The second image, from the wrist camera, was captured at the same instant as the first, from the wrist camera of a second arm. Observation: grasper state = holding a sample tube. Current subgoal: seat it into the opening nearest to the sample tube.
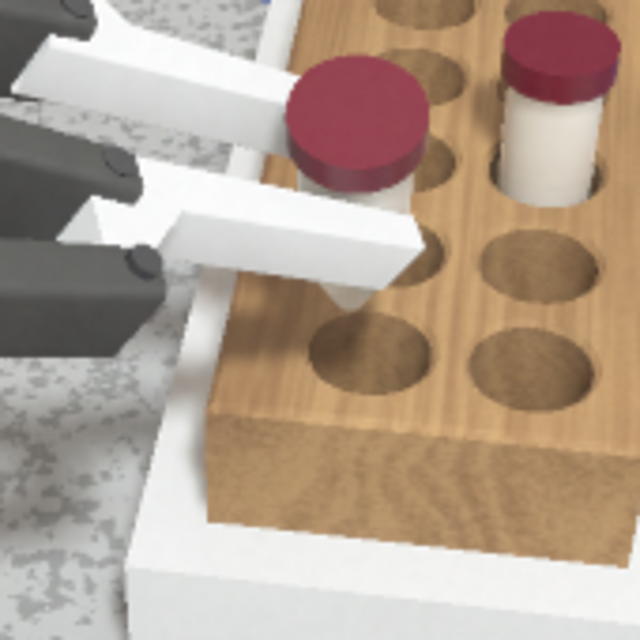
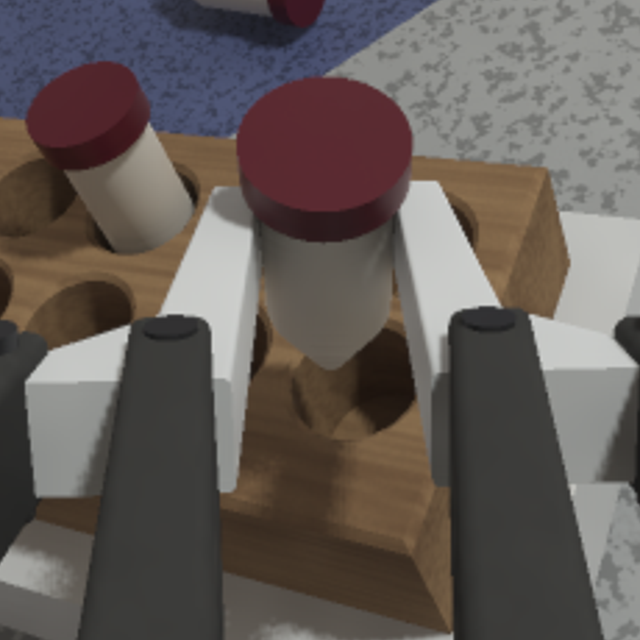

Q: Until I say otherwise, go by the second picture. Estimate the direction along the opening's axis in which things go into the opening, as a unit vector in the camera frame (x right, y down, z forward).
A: [0.29, 0.67, 0.69]
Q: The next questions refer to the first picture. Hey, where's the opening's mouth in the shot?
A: (370, 347)
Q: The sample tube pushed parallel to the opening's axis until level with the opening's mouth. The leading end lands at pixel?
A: (347, 348)
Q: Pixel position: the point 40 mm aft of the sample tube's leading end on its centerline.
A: (356, 140)
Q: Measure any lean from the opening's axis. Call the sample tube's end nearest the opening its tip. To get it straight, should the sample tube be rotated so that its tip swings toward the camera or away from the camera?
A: Toward the camera
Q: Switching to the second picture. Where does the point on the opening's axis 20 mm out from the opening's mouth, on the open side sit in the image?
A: (314, 294)
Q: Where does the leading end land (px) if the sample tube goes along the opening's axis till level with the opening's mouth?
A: (350, 397)
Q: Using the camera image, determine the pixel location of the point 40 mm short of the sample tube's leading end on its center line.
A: (325, 177)
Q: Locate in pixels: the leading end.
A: (330, 357)
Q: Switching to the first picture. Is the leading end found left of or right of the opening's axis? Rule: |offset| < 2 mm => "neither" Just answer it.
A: Left
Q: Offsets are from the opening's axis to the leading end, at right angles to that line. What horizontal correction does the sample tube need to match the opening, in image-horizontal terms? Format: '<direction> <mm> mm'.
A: right 4 mm
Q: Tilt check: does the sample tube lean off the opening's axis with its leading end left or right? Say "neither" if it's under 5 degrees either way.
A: neither
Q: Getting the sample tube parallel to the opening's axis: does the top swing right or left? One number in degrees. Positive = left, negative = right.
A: 0
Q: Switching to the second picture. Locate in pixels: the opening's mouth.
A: (353, 376)
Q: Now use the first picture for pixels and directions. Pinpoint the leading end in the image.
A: (349, 299)
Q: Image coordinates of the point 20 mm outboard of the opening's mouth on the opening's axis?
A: (375, 249)
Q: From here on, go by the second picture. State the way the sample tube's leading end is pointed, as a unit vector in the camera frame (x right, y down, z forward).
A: [0.03, 0.63, 0.78]
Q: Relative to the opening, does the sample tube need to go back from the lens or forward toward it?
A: Back from the lens, 3 mm.
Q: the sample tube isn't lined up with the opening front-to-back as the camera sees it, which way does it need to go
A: back, away from the camera
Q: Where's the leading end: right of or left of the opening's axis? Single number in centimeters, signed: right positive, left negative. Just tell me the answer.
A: -0.2
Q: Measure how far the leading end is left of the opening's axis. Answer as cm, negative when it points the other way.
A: 0.2
